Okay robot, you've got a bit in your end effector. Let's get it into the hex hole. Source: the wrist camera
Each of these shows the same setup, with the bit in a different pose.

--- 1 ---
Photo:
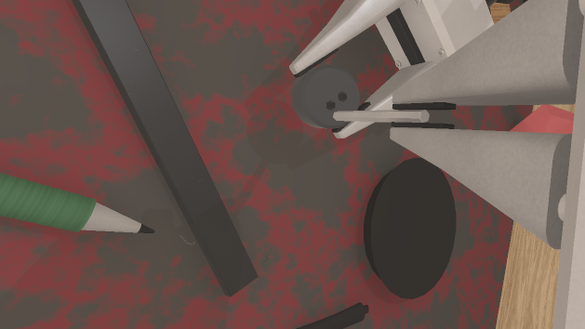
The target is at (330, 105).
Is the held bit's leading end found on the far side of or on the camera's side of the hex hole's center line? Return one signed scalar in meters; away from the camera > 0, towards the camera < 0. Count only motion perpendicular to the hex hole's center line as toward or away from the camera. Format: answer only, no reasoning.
-0.0020
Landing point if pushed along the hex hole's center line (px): (327, 115)

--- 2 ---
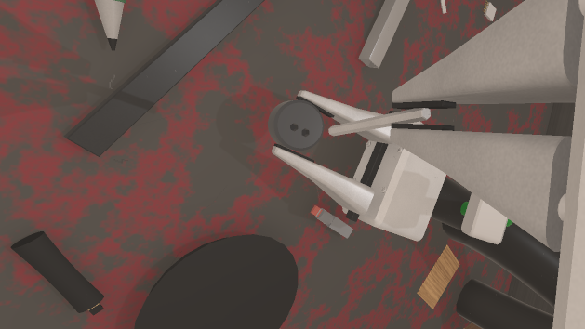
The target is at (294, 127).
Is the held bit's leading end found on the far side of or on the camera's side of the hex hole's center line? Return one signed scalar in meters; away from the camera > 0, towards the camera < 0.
-0.0028
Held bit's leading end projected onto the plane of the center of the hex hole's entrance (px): (289, 128)

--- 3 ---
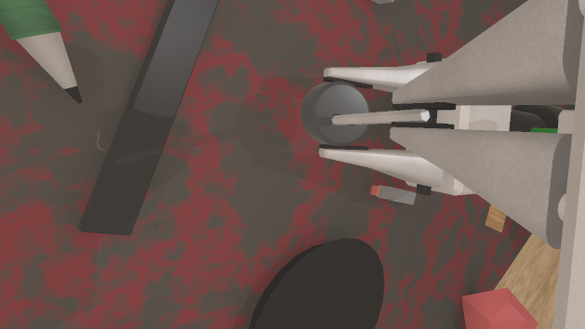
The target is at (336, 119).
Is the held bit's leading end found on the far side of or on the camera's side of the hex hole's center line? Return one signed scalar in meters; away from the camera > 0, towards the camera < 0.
-0.0021
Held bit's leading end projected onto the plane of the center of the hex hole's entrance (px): (332, 120)

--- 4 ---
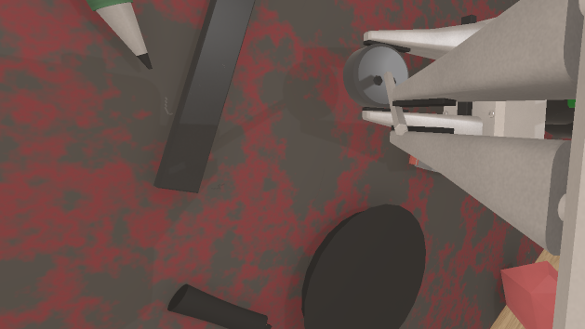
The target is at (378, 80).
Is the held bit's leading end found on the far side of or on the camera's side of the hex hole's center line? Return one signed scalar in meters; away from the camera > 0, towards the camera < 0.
0.0025
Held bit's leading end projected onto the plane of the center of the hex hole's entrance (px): (381, 77)

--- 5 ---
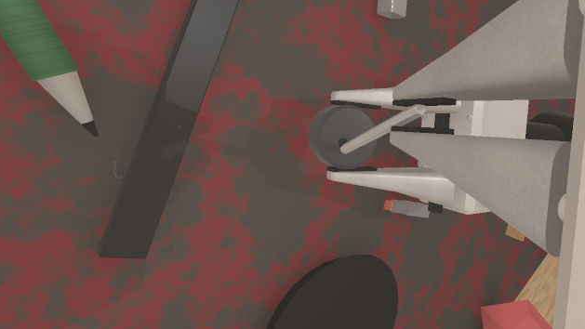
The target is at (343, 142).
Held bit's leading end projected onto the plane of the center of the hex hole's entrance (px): (342, 148)

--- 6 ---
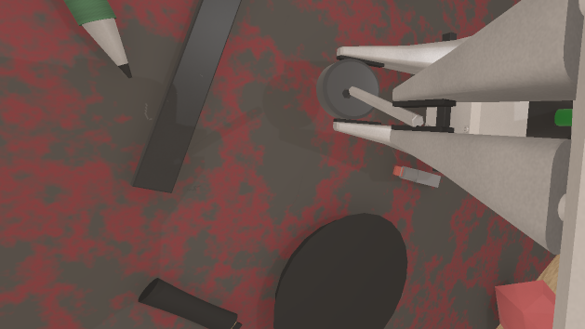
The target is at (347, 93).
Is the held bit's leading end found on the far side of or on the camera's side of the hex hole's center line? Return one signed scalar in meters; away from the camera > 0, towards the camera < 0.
-0.0025
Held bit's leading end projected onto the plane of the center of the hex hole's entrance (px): (342, 93)

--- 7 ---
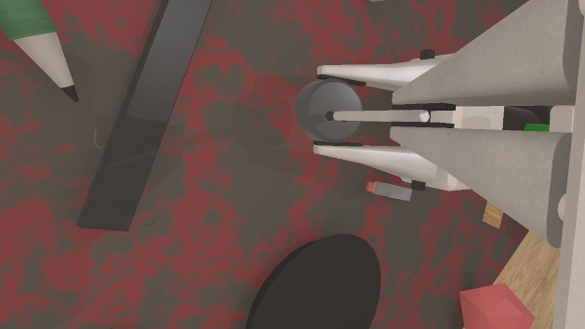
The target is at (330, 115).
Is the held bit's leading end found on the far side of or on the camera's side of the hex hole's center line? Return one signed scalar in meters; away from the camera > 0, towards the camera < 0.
0.0000
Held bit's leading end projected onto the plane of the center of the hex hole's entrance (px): (330, 115)

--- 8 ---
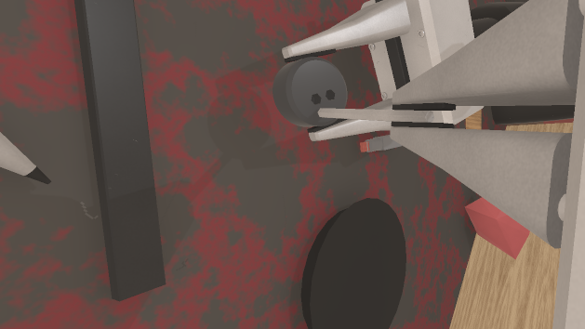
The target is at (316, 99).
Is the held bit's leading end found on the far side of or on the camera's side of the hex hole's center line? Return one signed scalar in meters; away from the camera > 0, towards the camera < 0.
0.0010
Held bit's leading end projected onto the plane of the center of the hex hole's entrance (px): (320, 113)
